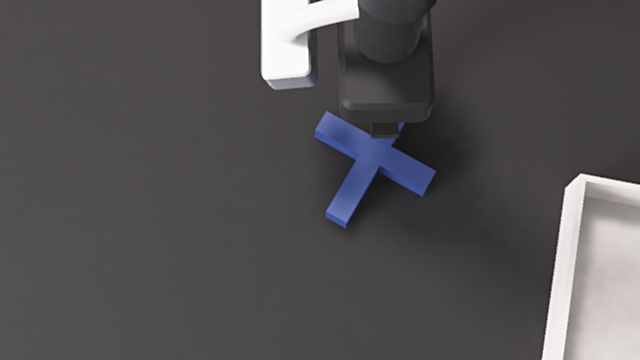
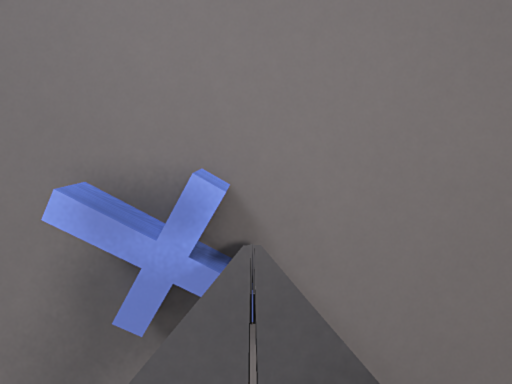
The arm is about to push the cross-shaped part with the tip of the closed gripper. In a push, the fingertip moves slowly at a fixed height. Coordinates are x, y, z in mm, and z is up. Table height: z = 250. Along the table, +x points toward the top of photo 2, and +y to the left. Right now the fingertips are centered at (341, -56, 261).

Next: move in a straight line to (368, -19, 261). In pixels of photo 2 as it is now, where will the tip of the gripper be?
(174, 206)

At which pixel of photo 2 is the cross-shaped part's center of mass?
(171, 253)

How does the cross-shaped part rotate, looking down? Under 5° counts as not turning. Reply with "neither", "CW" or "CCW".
CCW

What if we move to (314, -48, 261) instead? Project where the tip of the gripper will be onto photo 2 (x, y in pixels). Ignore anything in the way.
(236, 301)

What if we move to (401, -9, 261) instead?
(147, 135)
